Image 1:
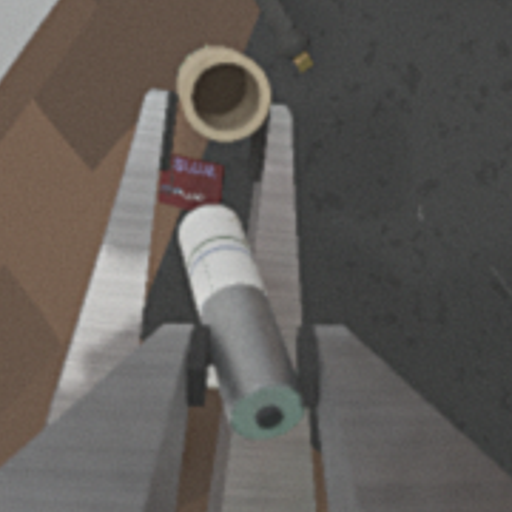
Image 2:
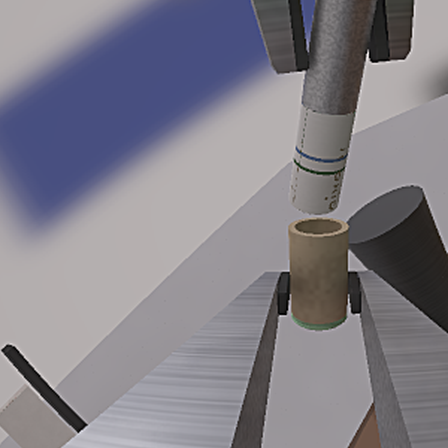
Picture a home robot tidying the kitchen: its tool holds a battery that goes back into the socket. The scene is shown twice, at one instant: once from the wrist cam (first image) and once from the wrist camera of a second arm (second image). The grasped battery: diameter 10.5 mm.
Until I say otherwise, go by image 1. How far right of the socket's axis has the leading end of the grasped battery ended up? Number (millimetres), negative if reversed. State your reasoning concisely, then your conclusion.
Leading end at (209,230), socket at (226,96)
Gap along the axis ≈ 12.7 mm
Pushed straight in, it lands at (204,213)
Its miss has a component of 21.9 px left
Scale that way ≈ 5.53 px/mm
Offset = 21.9 / 5.53 = 4.0 mm
So: -4.0
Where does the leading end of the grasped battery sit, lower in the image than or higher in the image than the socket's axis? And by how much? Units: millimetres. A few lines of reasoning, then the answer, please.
Leading end at (209,230), socket at (226,96)
Gap along the axis ≈ 12.7 mm
Pushed straight in, it lands at (204,213)
Its miss has a component of 116.4 px down in the image
Scale that way ≈ 5.46 px/mm
Offset = 116.4 / 5.46 = 21.3 mm
So: Lower, 21.3 mm
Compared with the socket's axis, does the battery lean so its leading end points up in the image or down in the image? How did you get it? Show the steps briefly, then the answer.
Leading end at (209,230)
30 mm back along its center line: (246,345)
If it were straight, that would be at (224,285)
The difference has a component of 65.2 px down in the image
At about 6.75 px/mm, that's 65.2 / 6.75 = 9.7 mm
Its tail end leans asin(9.7 / 30) = 19° that way, so its leading end points up in the image
So: Up
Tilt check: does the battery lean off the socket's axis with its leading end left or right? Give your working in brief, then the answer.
Leading end at (209,230)
30 mm back along its center line: (246,345)
If it were straight, that would be at (224,285)
The difference has a component of 22.4 px right
At about 7.18 px/mm, that's 22.4 / 7.18 = 3.1 mm
Its tail end leans asin(3.1 / 30) = 6° that way, so its leading end points left
So: Left
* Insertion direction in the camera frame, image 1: [-0.10, -0.18, 0.98]
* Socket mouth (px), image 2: (318,226)
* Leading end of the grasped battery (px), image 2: (313,201)
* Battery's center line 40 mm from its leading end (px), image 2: (344,11)
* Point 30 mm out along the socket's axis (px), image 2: (317,111)
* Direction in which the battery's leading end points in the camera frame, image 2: [-0.14, 0.83, 0.53]
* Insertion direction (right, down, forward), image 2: [0.01, 0.97, 0.25]
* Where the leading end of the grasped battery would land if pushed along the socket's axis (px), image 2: (314,257)
